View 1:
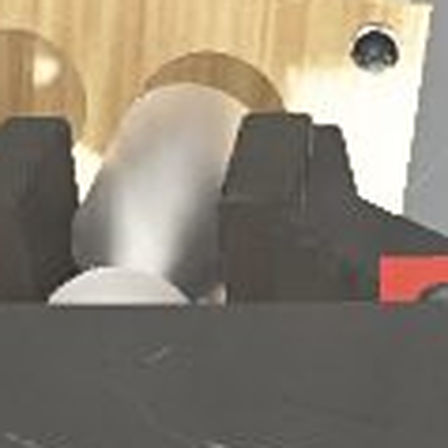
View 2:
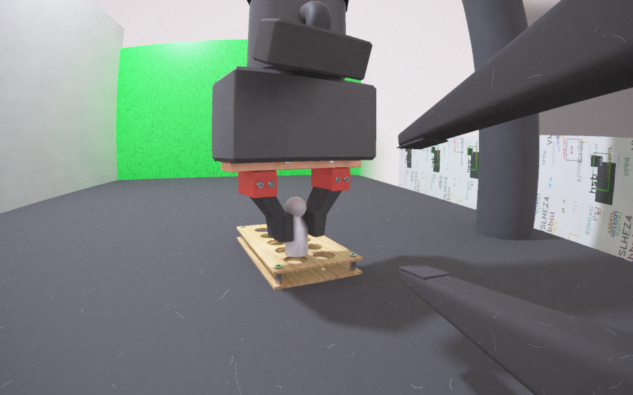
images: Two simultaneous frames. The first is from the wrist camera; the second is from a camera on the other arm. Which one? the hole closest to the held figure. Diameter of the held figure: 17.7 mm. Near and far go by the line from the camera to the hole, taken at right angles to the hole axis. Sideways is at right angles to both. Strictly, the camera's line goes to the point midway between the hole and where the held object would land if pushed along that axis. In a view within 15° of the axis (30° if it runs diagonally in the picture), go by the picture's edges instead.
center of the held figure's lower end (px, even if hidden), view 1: [193, 150]
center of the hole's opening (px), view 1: [210, 125]
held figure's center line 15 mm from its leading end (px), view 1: [166, 223]
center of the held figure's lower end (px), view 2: [296, 254]
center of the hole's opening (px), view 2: [295, 259]
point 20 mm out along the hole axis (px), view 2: [295, 233]
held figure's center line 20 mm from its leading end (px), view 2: [296, 228]
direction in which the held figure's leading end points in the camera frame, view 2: [0.01, 1.00, 0.03]
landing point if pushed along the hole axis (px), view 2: [296, 258]
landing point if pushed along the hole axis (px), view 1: [197, 141]
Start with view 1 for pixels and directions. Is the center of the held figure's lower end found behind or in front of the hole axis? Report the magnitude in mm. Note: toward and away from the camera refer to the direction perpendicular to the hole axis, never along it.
3 mm behind
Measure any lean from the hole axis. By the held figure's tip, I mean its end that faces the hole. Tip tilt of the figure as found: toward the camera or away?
As found, the tip is tilted 7° toward the camera.
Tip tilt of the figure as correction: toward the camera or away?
As correction, the tip should be tilted 7° away from the camera.
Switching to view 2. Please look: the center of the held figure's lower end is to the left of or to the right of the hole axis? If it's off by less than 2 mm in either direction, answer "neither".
neither
